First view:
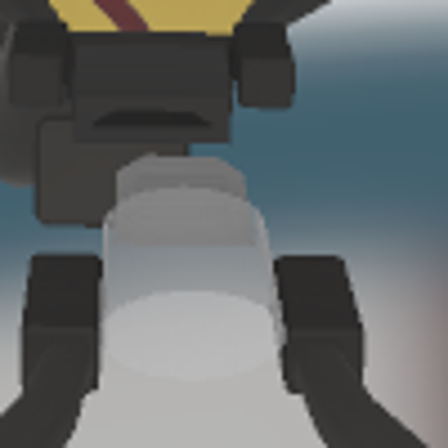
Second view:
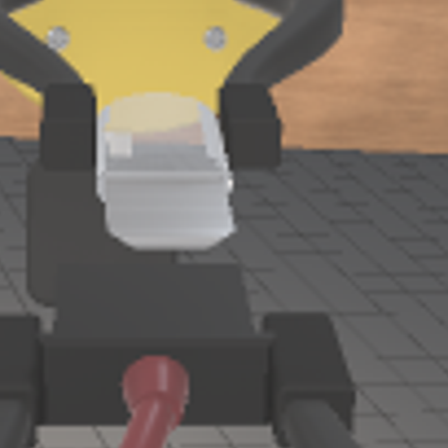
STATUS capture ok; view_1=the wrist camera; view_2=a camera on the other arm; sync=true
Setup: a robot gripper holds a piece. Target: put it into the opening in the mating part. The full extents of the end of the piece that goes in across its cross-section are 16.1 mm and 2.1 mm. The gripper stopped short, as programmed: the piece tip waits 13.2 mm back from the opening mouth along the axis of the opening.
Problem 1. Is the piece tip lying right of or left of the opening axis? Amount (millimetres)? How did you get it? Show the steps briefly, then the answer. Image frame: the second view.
Tip at (171, 241), opening at (147, 291)
Gap along the axis ≈ 13.2 mm
Pushed straight in, it lands at (176, 283)
Its miss has a component of 29.4 px right
Scale that way ≈ 8.51 px/mm
Offset = 29.4 / 8.51 = 3.5 mm
So: 3.5 mm right
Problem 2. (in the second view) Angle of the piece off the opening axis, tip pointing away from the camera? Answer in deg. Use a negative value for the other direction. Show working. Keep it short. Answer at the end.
Tip at (171, 241)
30 mm back along its center line: (161, 162)
If it were straight, that would be at (161, 162)
The difference has a component of 0.0 px closer to the camera
At about 6.64 px/mm, that's 0.0 / 6.64 = 0.0 mm
Its tail end leans asin(0.0 / 30) = 0° that way
So: 0
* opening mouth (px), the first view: (152, 119)
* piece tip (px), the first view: (179, 162)
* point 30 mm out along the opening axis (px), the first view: (155, 205)
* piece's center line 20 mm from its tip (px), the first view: (184, 225)
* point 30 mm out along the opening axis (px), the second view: (140, 202)
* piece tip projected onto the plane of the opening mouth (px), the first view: (177, 126)
